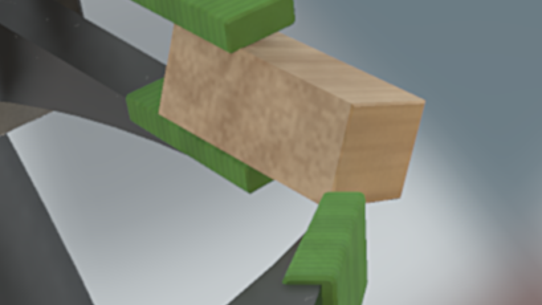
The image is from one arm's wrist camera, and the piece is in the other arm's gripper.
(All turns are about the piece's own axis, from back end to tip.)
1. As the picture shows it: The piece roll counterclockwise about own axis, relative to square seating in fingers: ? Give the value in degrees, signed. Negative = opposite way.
-23

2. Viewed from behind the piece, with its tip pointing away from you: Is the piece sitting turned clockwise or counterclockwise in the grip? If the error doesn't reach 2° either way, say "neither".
Counterclockwise
